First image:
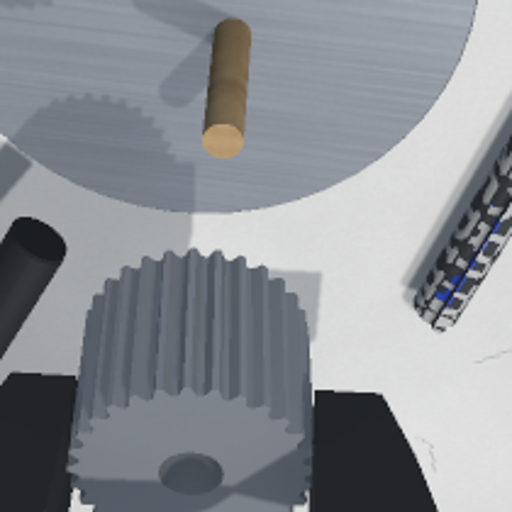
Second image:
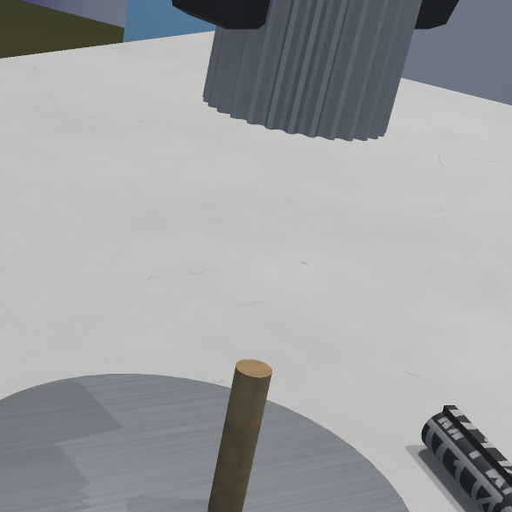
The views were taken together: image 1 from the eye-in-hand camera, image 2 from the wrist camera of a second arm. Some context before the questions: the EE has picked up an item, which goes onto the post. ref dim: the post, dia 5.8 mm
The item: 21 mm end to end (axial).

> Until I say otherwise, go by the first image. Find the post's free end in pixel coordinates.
(222, 141)
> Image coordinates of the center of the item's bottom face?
(196, 333)
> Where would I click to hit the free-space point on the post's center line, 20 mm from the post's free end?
(214, 232)
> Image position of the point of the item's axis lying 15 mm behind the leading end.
(192, 429)
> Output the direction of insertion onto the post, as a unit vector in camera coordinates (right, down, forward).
[0.09, -0.69, 0.71]
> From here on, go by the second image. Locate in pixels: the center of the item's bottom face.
(293, 113)
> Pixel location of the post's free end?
(254, 368)
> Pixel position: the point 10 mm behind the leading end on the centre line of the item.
(309, 41)
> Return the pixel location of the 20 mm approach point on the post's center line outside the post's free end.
(277, 251)
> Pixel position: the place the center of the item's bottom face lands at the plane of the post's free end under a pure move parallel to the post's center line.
(243, 364)
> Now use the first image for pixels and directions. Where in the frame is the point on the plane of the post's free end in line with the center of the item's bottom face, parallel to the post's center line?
(216, 131)
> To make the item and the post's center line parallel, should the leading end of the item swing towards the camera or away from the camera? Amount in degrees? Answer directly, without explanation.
0°
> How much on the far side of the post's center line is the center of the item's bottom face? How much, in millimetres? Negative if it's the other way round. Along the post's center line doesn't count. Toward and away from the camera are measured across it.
-1.6
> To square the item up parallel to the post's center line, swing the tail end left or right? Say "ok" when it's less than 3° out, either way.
ok
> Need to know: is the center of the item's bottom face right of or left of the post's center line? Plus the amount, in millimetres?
1.0 mm left
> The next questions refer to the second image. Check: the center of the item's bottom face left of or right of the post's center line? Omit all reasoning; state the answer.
left
